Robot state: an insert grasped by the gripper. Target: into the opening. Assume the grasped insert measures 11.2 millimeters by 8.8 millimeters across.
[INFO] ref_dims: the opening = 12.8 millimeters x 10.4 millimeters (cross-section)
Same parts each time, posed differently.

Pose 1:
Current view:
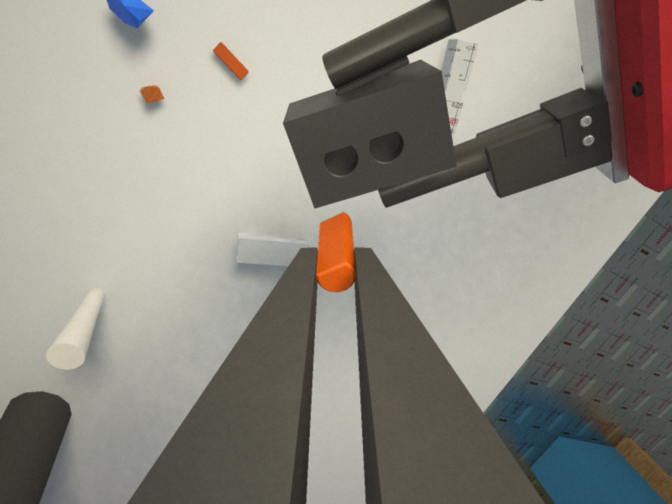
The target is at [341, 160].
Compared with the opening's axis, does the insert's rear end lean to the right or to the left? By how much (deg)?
2° left
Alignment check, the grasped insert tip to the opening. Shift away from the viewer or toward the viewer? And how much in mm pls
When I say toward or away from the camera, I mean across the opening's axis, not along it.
14 mm toward
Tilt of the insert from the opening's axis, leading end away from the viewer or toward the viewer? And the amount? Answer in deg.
0°
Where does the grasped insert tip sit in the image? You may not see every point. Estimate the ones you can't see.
[336, 223]
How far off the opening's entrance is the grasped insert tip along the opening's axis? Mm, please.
26 mm

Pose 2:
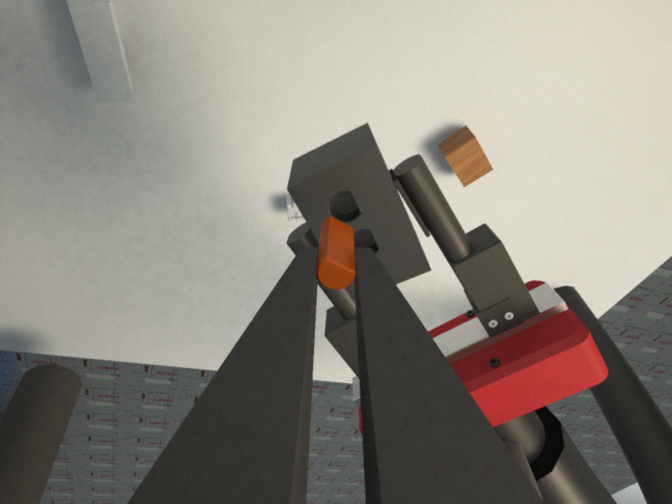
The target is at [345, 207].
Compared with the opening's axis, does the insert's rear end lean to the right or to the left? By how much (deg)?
2° left
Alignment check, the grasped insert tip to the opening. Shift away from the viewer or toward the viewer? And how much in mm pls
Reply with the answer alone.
1 mm toward
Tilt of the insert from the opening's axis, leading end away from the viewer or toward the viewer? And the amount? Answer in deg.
5° away
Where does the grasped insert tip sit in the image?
[337, 228]
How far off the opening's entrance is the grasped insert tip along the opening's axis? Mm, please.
14 mm

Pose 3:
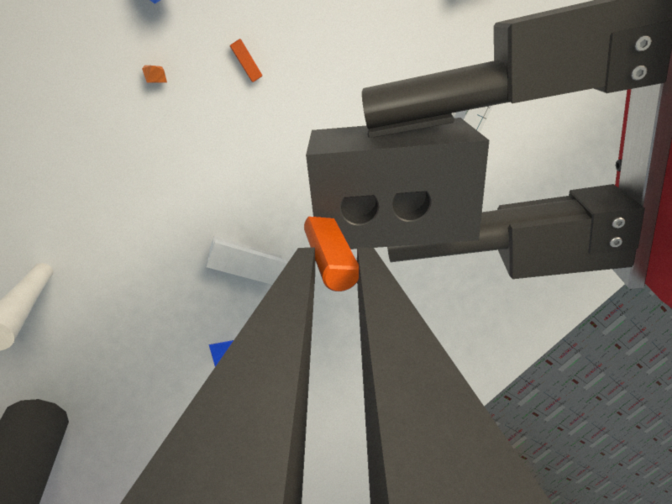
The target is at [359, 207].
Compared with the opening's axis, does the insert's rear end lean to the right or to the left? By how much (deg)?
14° right
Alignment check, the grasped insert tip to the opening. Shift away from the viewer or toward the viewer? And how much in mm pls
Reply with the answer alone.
5 mm toward
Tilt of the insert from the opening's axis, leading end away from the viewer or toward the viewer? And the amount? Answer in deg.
1° toward
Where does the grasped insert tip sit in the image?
[319, 224]
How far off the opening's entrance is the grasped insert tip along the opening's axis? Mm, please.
2 mm

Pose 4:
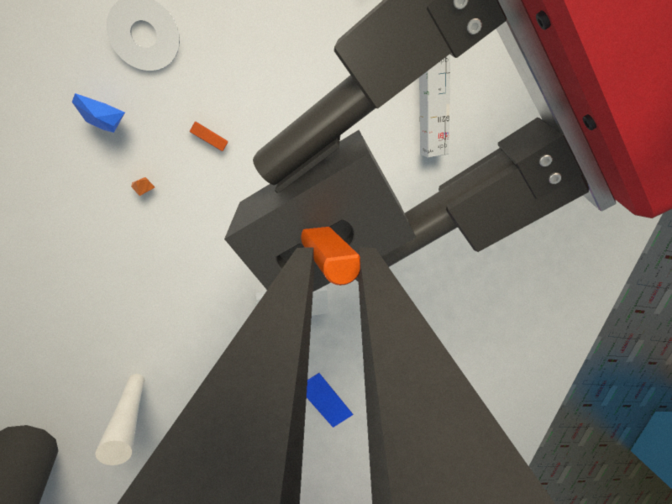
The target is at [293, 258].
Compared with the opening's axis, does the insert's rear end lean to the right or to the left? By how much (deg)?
13° right
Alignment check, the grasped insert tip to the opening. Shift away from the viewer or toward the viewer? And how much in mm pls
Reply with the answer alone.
11 mm away
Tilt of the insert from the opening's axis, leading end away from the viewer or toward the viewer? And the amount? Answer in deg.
12° away
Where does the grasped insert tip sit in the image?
[316, 236]
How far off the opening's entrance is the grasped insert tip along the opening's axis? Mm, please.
2 mm
